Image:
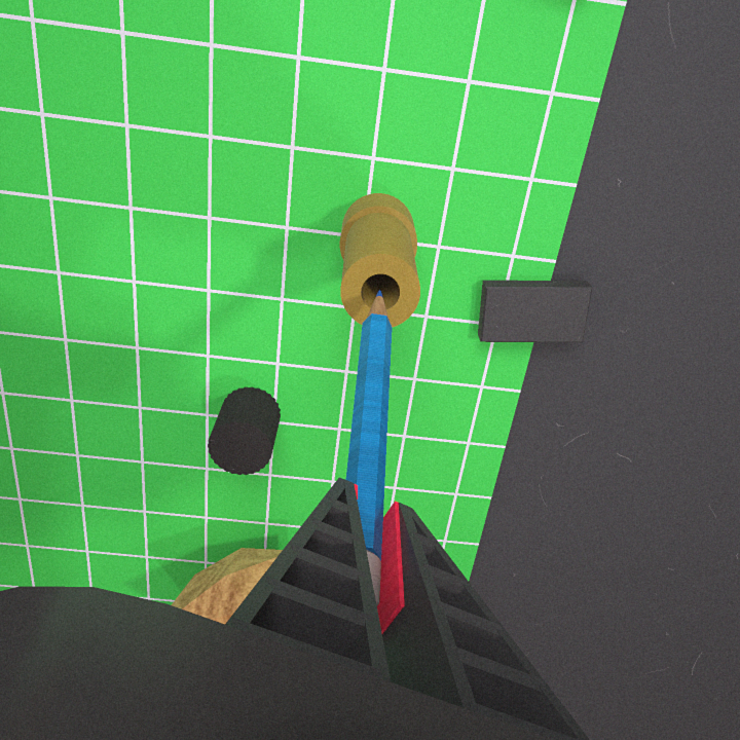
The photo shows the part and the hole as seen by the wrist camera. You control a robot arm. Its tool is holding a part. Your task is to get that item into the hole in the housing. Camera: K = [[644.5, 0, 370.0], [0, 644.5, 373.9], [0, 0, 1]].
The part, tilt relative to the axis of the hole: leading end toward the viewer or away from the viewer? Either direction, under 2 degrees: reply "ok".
toward
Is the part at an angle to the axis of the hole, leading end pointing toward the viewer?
yes
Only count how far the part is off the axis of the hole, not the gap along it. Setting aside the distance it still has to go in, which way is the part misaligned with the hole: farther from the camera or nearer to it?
Nearer
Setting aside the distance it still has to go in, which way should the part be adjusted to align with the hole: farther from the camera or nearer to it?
Farther
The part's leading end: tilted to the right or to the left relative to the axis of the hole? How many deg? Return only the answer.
right, 4 degrees
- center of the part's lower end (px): [379, 291]
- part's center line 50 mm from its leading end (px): [369, 428]
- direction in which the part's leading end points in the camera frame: [0.05, -0.65, 0.76]
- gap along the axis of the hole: 2.5 mm
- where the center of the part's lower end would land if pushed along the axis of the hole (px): [379, 288]
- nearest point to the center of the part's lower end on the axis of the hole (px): [380, 295]
